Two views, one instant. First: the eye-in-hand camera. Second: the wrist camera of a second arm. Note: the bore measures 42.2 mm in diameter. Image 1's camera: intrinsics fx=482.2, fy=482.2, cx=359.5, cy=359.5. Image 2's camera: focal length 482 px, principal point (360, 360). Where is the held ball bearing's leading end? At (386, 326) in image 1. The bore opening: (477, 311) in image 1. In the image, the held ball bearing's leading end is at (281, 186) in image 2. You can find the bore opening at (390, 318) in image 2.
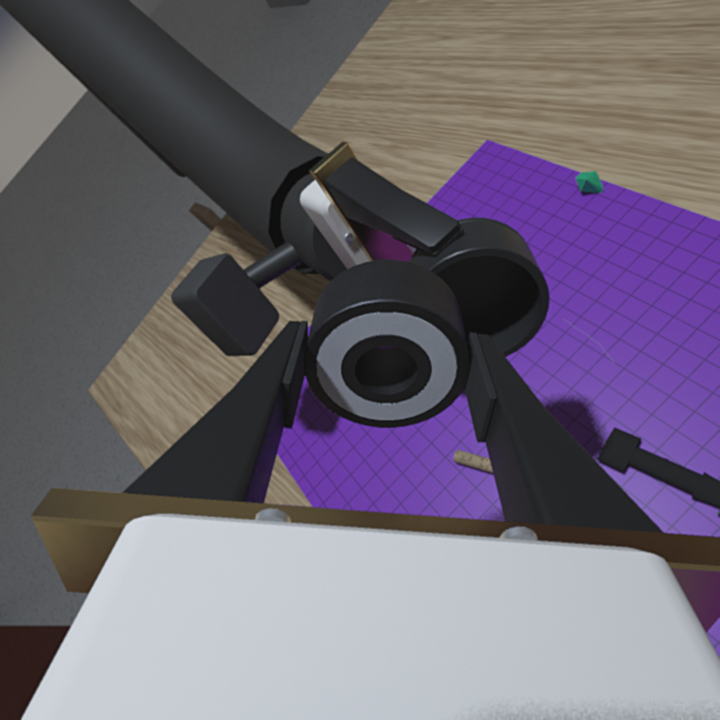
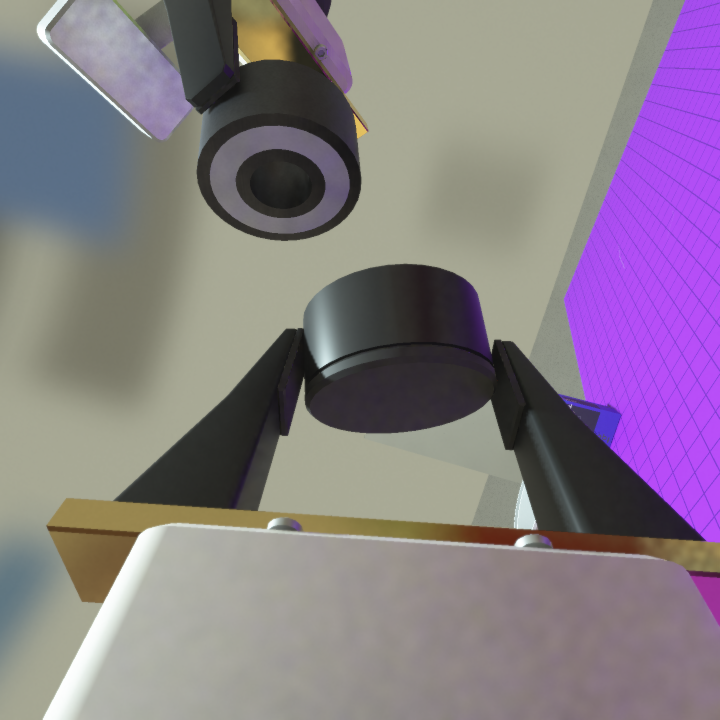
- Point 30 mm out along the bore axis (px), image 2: (380, 233)
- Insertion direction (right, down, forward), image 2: [0.07, 0.89, -0.45]
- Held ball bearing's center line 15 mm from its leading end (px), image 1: (386, 359)
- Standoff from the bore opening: 29.0 mm
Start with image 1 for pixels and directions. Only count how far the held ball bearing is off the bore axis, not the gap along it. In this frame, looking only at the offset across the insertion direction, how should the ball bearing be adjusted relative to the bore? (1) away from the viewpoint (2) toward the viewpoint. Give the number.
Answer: 1
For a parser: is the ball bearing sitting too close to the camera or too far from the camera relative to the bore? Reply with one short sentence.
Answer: It is too close to the camera.
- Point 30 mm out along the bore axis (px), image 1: (492, 366)
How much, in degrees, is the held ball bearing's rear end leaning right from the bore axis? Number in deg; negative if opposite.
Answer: 0
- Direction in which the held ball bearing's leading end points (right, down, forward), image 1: [0.05, -0.62, 0.78]
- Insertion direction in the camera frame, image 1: [0.05, -0.62, 0.78]
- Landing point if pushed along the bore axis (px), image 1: (386, 276)
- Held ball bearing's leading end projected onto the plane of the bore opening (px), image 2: (281, 276)
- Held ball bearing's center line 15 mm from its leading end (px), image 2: (281, 146)
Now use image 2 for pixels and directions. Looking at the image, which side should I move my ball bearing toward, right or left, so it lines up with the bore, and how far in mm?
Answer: Right, 26.8 mm
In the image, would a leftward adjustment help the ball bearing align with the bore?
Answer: No
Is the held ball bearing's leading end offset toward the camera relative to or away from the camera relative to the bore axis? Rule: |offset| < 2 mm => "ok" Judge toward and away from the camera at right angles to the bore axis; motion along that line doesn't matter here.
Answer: Toward
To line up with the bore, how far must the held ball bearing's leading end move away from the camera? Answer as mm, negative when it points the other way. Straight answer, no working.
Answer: +21.3
